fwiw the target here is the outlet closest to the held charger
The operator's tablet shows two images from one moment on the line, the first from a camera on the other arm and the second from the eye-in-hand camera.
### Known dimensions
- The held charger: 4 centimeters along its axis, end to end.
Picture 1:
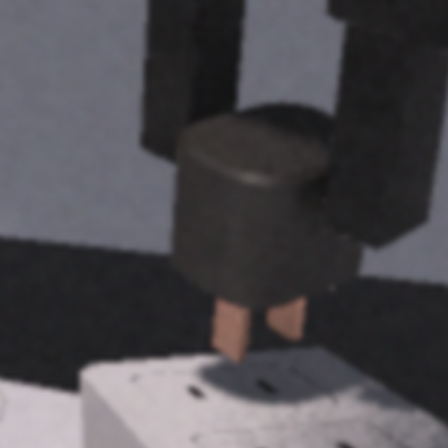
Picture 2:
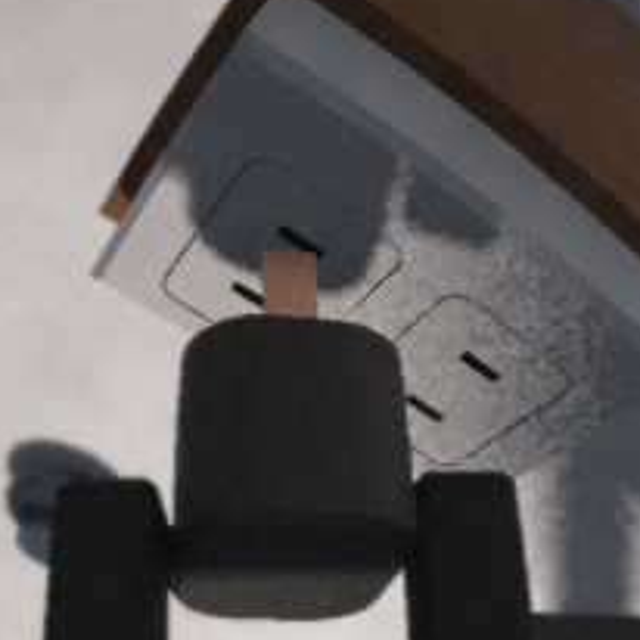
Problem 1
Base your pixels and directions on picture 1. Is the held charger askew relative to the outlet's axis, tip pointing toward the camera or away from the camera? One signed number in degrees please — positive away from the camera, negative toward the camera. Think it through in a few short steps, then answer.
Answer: If it were straight, the held charger would be seen about 74° from end-on
It's seen about 57° from end-on
Its rear end leans 74 - 57 = 17° toward the camera, so its tip points away from the camera
Answer: 17
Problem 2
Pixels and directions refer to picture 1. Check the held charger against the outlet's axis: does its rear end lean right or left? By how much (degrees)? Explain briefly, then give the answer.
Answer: Tip at (256, 343)
30 mm back along its center line: (271, 189)
If it were straight, that would be at (255, 172)
The difference has a component of 15.7 px right
At about 6.17 px/mm, that's 15.7 / 6.17 = 2.5 mm
Its rear end leans asin(2.5 / 30) = 5° that way, so its tip points left
Answer: Right, 5 degrees
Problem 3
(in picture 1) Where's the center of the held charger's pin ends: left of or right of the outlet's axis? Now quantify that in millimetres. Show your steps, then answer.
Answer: Tip at (256, 343), outlet at (231, 389)
Gap along the axis ≈ 7.9 mm
Pushed straight in, it lands at (257, 387)
Its miss has a component of 25.8 px right
Scale that way ≈ 5.93 px/mm
Offset = 25.8 / 5.93 = 4.4 mm
Answer: Right, 4.4 mm
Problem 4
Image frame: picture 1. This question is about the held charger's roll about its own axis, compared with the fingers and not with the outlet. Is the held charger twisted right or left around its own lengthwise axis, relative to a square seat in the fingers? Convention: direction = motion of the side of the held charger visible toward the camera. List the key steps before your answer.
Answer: Across its tip, its midline runs from (243, 334) to (269, 352)
Square in the fingers, that would run from (241, 335) to (271, 351)
So it's rolled about 9° left
Answer: Left
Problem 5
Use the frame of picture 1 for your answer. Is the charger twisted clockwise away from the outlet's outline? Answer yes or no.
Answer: No
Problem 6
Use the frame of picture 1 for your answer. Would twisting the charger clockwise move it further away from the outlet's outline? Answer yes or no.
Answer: No
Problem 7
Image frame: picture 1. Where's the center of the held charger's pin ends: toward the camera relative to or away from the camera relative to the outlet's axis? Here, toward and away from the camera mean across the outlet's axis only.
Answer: Away
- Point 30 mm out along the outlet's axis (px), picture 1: (229, 219)
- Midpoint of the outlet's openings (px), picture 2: (275, 270)
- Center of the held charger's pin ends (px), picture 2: (280, 286)
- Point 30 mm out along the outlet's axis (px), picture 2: (213, 428)
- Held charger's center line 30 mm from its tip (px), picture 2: (285, 497)
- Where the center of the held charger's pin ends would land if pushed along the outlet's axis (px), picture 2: (294, 250)
